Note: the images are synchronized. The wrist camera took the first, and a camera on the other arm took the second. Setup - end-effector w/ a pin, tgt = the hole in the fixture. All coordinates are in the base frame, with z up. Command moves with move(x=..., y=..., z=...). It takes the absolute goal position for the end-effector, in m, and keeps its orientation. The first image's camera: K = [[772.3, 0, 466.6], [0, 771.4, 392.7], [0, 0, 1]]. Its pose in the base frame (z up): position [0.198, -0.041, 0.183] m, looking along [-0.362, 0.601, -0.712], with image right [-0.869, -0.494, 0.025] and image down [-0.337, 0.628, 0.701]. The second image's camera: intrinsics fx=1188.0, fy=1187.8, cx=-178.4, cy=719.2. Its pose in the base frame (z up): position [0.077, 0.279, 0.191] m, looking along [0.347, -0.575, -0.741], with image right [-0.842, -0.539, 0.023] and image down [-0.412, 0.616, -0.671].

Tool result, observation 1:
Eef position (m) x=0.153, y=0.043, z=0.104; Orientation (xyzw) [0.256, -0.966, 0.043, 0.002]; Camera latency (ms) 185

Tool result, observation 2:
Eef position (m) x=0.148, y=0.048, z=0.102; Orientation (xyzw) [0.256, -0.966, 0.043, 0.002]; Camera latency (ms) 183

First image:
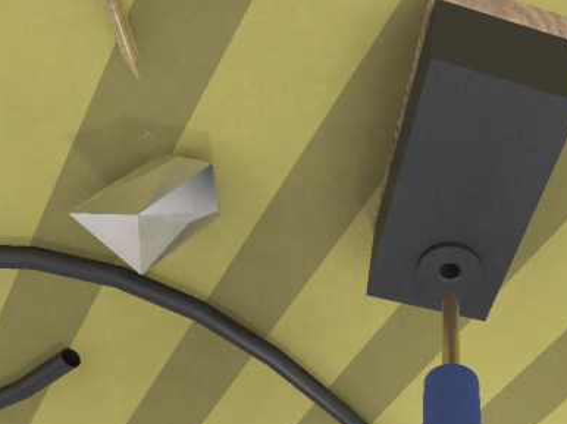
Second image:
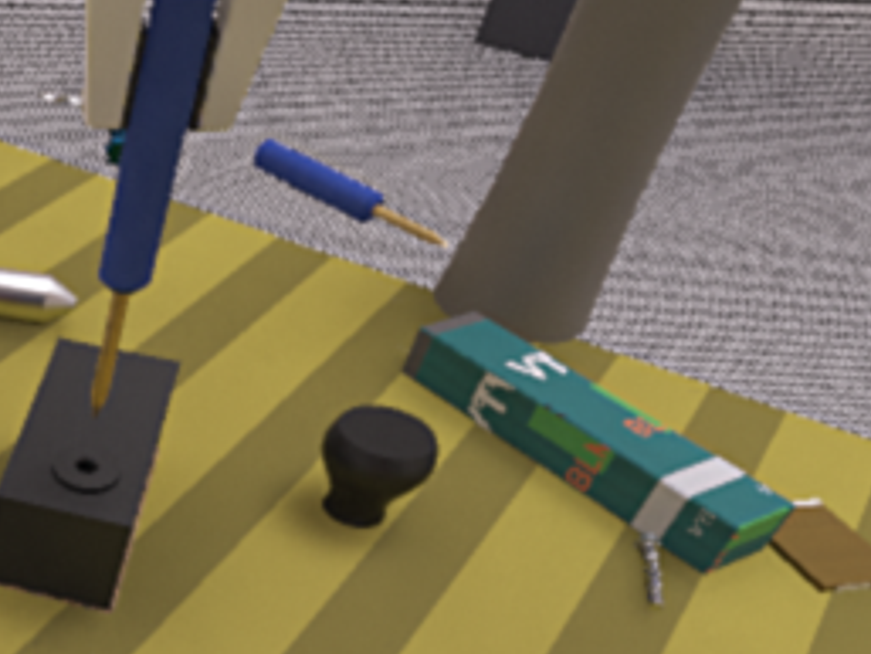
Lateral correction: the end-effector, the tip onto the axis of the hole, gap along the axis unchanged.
move(x=0.146, y=0.052, z=0.102)
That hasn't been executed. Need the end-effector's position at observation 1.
x=0.153, y=0.043, z=0.104
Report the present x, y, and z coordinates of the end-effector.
x=0.148, y=0.048, z=0.102
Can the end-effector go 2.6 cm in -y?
move(x=0.148, y=0.022, z=0.102)
